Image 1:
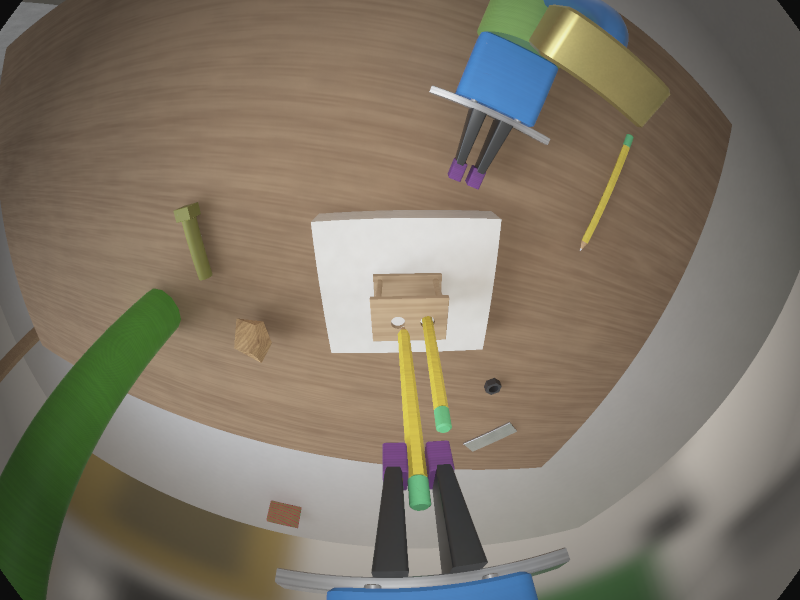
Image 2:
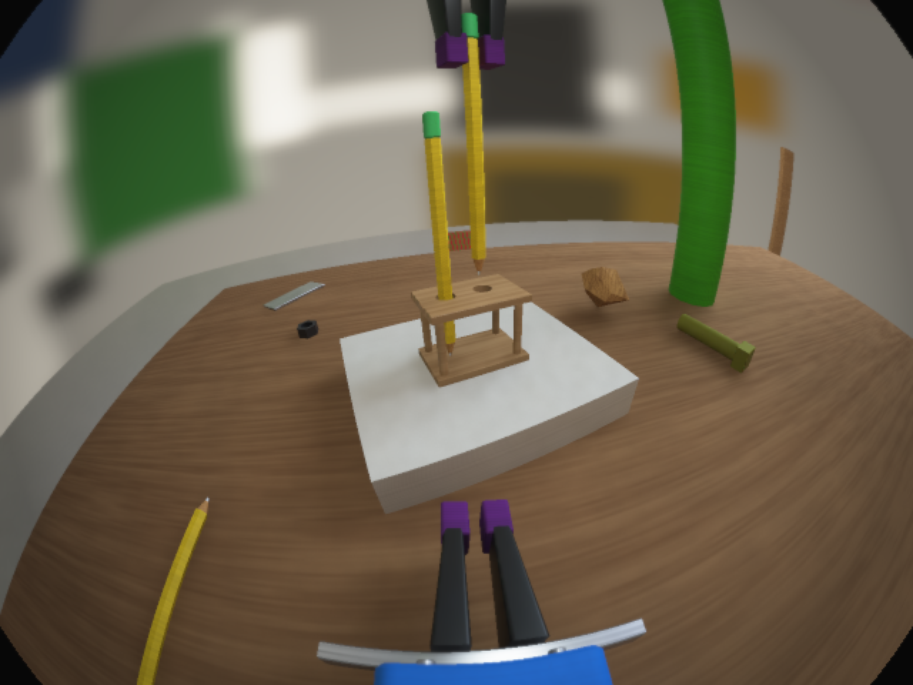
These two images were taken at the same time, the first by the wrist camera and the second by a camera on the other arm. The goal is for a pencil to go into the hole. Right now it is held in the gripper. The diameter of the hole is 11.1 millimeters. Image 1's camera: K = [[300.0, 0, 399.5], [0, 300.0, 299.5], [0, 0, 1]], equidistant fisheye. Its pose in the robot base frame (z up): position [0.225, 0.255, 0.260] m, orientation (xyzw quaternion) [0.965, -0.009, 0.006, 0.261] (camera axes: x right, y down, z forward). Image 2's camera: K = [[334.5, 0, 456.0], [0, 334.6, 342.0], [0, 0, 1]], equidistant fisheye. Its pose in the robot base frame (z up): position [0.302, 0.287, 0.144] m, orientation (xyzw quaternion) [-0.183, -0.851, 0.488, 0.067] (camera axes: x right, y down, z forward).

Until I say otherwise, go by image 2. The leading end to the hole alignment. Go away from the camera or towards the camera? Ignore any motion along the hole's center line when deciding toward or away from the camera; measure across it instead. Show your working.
Image 2: leading end at (479, 274), hole at (482, 288)
Image 1: leading end at (402, 326), hole at (398, 322)
Let g be the gap along the axis, d the offset away from image 2's camera, and s the offset to the right in image 2
s ≈ -1.5 mm
In image 2 it looks 7.6 mm out along the axis: 0.93 g + 0.37 d = 7.6
In image 1 it looks 2.6 mm out along the axis: 0.57 g + 0.75 d - 0.35 s = 2.6
Solving: g = 10.1 mm, d = -4.9 mm
Final answer: away
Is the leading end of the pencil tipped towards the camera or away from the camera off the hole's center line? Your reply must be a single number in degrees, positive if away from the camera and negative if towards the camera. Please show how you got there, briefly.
If it were straight, the pencil would be seen about 70° from end-on
It's seen about 65° from end-on
Its rear end leans 70 - 65 = 5° towards the camera, so its leading end points away from the camera
Final answer: 5
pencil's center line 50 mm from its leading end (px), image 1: (407, 368)
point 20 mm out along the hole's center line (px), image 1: (398, 338)
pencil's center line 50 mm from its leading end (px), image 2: (476, 184)
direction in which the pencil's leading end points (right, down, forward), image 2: [0.05, 0.80, 0.59]
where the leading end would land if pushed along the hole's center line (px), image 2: (479, 291)
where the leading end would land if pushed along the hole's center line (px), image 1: (402, 318)
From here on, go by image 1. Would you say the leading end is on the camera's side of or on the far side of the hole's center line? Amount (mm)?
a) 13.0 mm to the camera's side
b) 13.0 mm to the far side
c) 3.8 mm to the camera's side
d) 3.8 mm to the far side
c
